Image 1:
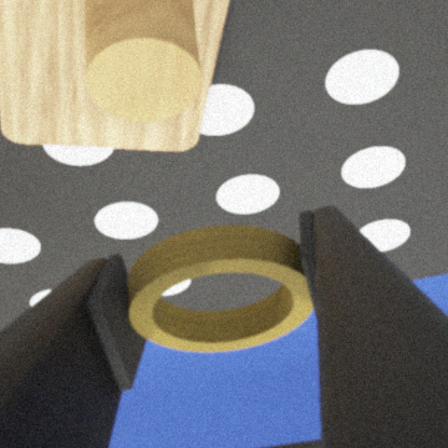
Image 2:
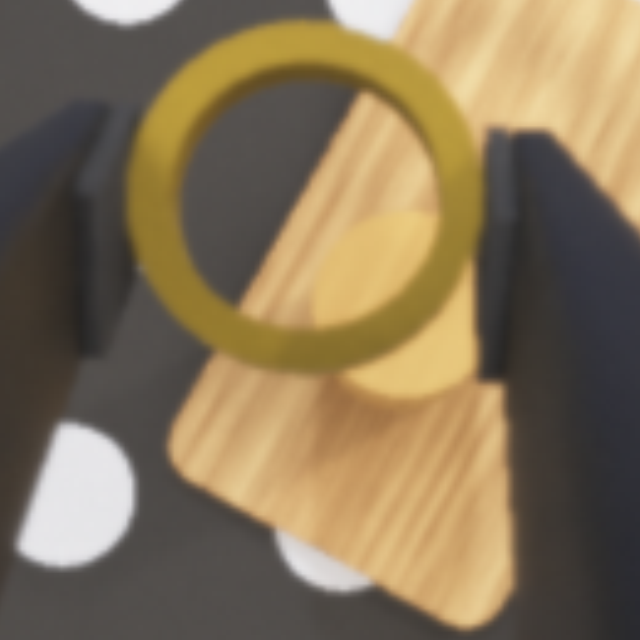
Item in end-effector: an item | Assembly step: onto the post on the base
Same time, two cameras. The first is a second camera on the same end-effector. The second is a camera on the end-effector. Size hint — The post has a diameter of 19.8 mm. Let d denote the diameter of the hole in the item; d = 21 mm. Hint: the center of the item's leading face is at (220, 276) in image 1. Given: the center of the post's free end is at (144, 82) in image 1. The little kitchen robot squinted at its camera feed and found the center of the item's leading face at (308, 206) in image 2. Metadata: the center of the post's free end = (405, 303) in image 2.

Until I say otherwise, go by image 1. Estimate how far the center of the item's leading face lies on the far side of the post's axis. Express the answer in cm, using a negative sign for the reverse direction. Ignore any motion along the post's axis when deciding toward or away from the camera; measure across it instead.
0.04

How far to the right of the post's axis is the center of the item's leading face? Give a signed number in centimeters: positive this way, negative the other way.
0.93
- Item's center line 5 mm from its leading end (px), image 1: (223, 305)
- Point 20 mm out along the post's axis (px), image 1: (150, 174)
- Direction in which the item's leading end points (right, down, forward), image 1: [-0.12, -0.87, 0.49]
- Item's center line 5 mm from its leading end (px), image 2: (306, 194)
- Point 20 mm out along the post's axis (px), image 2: (410, 278)
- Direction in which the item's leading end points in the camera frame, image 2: [-0.01, 0.15, 0.99]
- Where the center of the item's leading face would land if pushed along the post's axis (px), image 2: (323, 273)
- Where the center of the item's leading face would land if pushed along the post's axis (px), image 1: (198, 80)
